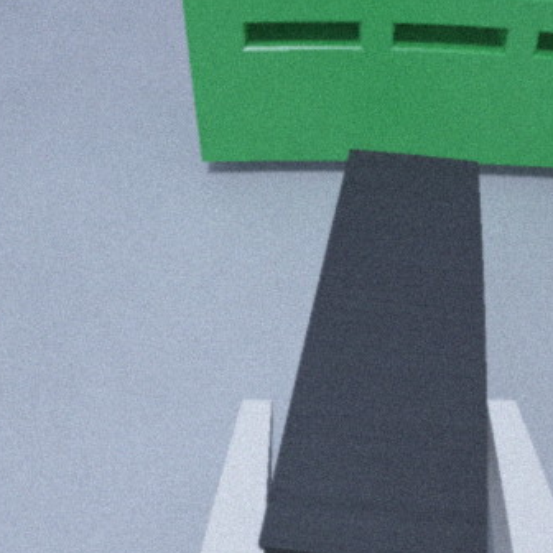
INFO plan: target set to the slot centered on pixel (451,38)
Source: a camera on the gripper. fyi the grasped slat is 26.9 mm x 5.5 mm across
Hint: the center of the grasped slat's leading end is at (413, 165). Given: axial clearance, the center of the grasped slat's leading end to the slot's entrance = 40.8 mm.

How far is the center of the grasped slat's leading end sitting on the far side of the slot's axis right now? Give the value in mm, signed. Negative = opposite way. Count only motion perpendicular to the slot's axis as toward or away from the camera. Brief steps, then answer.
Tip at (413, 165), slot at (451, 38)
Gap along the axis ≈ 40.8 mm
Pushed straight in, it lands at (398, 69)
Its miss has a component of 20.6 px further from the camera
Scale that way ≈ 3.44 px/mm
Offset = 20.6 / 3.44 = 6.0 mm
=> +6.0
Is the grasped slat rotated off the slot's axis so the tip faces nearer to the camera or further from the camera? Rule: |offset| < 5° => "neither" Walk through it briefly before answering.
Tip at (413, 165)
50 mm back along its center line: (398, 317)
If it were straight, that would be at (438, 348)
The difference has a component of 33.5 px nearer to the camera
At about 4.02 px/mm, that's 33.5 / 4.02 = 8.3 mm
Its tail end leans asin(8.3 / 50) = 10° that way, so its tip points further from the camera
=> Further
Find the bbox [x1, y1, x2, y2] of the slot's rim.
[393, 24, 509, 53]
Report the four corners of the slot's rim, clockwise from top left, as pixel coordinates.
(394, 24), (509, 30), (505, 53), (393, 48)
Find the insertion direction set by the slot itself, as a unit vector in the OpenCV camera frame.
[0.00, -0.81, 0.59]
